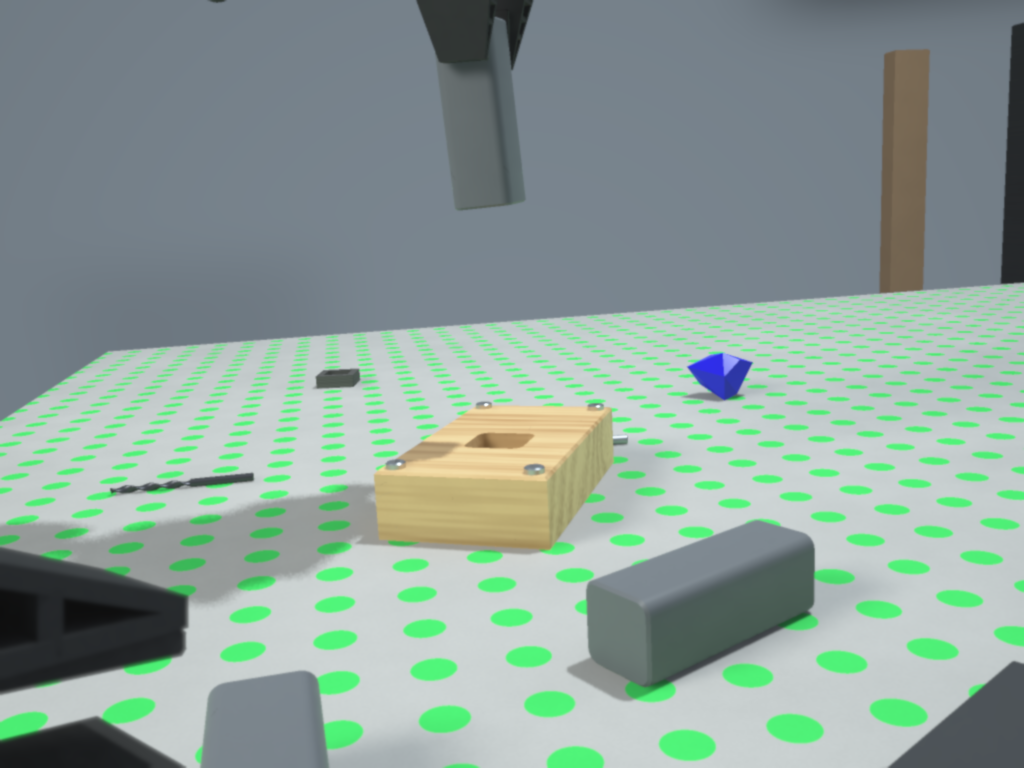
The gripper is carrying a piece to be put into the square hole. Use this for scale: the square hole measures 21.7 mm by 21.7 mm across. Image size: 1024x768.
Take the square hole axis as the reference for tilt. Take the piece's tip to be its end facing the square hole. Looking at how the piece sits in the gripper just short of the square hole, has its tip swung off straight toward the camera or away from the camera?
Its tip has swung 2° away from the camera.
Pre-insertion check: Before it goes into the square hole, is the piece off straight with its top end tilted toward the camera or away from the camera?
Its top end is tilted 2° toward the camera.
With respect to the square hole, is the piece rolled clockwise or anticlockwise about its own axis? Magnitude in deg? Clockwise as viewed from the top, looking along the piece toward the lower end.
0 degrees
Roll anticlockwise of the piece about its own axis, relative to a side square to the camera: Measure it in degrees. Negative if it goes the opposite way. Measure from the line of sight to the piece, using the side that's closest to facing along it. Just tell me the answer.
-18
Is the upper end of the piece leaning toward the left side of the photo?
Yes
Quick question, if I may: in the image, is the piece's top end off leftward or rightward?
It is off 4° leftward.
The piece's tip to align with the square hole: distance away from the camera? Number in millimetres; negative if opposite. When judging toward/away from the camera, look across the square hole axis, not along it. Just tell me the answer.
-1.2
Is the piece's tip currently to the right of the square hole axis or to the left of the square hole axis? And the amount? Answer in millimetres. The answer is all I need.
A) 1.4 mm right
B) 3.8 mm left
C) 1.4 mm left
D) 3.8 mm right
A
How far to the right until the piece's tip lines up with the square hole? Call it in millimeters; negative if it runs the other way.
-1.4
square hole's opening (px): (500, 440)
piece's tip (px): (491, 206)
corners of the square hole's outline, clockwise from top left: (461, 447), (481, 432), (537, 433), (520, 449)
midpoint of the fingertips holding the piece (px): (477, 66)
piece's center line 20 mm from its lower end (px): (483, 146)
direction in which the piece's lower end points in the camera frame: [0.12, 0.97, 0.22]
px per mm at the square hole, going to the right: 2.8
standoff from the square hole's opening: 82.3 mm
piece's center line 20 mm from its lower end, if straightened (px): (487, 146)
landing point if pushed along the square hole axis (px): (503, 439)
